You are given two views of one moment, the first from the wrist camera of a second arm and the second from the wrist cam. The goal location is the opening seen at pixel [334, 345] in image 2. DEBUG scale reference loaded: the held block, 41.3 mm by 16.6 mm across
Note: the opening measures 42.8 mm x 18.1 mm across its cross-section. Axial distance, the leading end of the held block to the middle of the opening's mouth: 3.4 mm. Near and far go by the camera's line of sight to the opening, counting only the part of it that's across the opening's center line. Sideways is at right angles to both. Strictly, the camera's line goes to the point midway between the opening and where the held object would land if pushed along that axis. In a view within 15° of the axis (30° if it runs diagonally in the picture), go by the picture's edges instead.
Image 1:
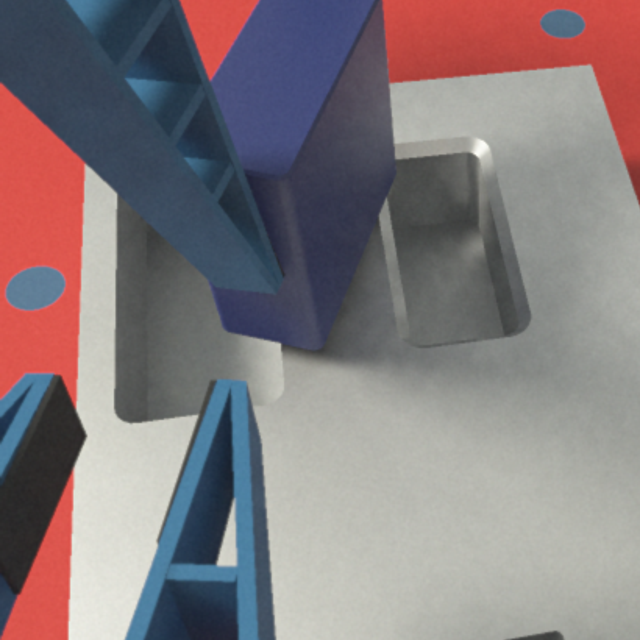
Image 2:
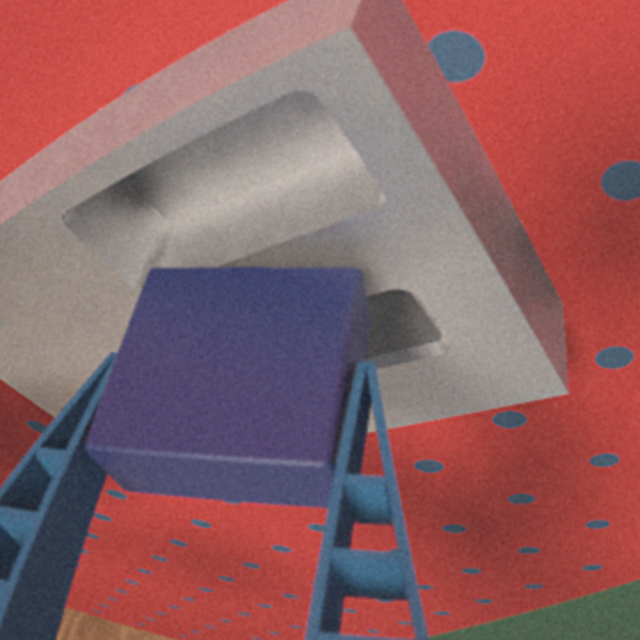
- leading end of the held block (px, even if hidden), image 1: (314,246)
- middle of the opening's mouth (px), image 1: (447,234)
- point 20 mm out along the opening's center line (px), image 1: (444,150)
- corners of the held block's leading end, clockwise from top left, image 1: (310,154), (395,171), (319,351), (223,330)
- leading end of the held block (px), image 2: (259,295)
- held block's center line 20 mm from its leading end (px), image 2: (235,386)
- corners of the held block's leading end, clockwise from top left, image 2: (150,267), (360,267), (369,323), (176,319)
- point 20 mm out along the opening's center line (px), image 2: (320,429)
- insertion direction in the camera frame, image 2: [0.02, -0.81, 0.58]
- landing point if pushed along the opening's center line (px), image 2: (263,281)
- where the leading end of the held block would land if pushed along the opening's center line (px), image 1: (317,259)

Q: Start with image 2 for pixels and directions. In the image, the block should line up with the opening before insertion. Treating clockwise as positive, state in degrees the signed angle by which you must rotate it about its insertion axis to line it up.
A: -24°

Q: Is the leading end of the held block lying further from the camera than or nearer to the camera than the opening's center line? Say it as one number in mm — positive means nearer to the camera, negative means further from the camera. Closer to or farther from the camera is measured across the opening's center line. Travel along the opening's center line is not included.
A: +14.9

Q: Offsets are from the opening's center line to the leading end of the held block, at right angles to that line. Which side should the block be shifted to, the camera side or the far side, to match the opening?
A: The far side, 14.9 mm.

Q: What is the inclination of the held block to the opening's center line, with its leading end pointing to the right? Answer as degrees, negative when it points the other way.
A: 0

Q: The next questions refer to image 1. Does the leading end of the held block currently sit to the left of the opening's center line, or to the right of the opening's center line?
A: left

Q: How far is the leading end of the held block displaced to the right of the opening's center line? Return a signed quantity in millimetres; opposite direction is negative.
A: -22.3
